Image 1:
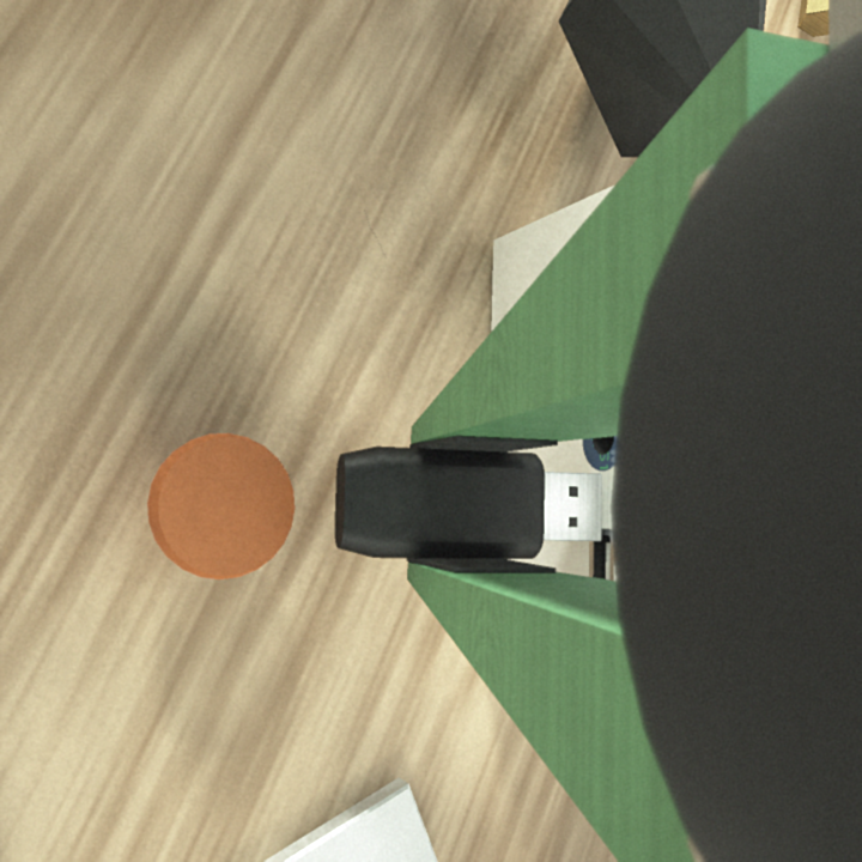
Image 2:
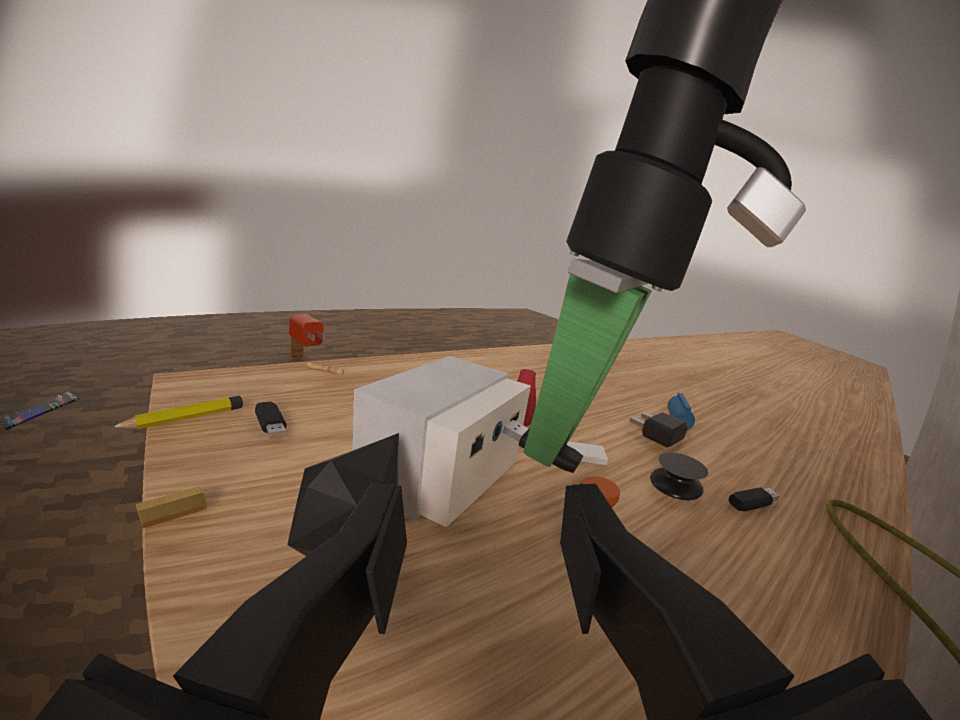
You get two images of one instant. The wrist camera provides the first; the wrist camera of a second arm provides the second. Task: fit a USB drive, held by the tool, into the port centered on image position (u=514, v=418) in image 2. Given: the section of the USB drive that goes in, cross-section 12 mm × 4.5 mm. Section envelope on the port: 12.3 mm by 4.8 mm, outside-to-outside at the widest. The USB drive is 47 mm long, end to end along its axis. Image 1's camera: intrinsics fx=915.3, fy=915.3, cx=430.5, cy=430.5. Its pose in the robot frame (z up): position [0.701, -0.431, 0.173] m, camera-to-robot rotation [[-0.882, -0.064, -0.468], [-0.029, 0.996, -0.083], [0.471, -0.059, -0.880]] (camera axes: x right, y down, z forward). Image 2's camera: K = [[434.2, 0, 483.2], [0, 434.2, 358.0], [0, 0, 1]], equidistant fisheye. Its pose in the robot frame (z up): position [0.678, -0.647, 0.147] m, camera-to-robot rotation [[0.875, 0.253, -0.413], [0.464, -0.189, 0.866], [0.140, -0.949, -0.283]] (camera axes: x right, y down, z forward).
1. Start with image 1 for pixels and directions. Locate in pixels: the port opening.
(601, 569)

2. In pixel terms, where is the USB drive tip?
(596, 507)

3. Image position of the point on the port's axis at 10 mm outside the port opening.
(555, 570)

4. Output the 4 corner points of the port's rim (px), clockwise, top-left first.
(593, 534), (610, 535), (609, 605), (592, 603)

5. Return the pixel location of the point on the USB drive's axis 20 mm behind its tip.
(492, 504)

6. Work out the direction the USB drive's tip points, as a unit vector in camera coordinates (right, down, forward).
[0.95, 0.05, 0.29]

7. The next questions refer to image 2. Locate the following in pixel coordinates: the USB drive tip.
(507, 425)

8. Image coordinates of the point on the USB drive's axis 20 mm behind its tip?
(537, 442)

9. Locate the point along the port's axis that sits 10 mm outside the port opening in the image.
(529, 423)

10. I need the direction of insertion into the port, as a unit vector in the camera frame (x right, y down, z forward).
[-0.87, -0.25, 0.41]

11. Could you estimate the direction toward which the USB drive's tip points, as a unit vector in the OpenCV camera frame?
[-0.84, -0.43, 0.35]

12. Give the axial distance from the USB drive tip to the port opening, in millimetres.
1

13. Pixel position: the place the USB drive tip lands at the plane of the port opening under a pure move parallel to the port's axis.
(506, 425)

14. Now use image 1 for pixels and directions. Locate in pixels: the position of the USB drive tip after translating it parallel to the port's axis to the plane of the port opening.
(598, 507)

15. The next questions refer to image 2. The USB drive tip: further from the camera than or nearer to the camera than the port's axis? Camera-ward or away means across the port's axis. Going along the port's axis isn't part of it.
nearer

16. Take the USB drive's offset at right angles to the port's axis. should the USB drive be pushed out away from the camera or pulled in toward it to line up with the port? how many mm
pushed out away from the camera, 10 mm

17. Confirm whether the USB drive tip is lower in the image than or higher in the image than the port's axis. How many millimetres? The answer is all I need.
6 mm lower

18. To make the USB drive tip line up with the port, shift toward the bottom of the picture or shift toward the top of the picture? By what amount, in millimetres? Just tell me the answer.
6 mm up

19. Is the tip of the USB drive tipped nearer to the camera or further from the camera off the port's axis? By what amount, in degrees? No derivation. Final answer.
5 degrees nearer

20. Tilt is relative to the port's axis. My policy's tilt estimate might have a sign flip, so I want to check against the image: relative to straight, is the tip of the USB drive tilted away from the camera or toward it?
The tip is tilted toward the camera.

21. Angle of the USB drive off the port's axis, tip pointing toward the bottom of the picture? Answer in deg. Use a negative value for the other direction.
-10

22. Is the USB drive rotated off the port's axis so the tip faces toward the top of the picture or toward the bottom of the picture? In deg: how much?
10 degrees up
